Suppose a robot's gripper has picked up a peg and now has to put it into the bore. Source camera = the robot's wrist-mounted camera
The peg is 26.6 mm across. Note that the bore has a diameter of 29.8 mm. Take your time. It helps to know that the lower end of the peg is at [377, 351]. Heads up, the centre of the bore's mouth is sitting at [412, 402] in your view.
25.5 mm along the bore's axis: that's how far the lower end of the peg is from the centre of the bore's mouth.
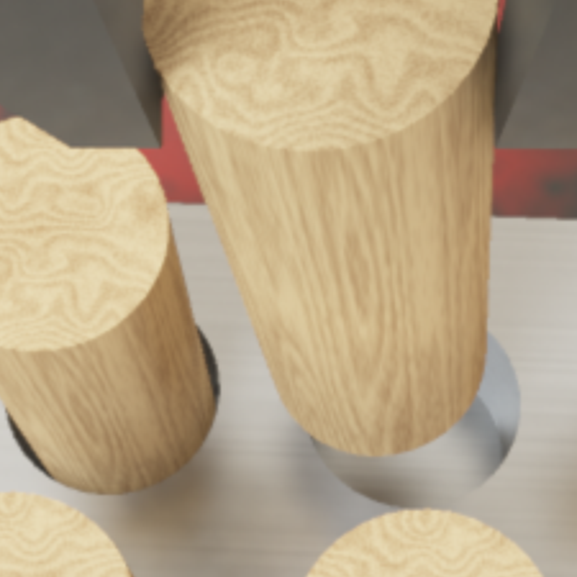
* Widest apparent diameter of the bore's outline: 217 px
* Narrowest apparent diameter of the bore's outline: 206 px
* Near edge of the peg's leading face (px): [365, 455]
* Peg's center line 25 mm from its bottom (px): [365, 279]
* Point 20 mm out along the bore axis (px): [419, 357]
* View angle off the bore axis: 16.4 deg
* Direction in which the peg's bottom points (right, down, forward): [0.08, 0.30, 0.95]
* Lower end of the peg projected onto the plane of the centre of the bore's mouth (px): [373, 408]
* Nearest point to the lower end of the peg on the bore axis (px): [421, 344]
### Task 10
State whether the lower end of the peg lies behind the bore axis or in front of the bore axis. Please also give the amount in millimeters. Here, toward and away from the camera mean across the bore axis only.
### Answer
1.6 mm in front
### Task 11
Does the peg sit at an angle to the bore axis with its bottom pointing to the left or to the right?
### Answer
Right
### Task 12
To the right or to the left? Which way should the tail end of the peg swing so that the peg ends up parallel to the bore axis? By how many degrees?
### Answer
4.3 deg right
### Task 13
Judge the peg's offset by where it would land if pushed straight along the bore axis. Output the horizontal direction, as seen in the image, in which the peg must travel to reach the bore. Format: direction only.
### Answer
right
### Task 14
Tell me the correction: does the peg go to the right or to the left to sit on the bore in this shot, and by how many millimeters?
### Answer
To the right, 5.3 millimeters
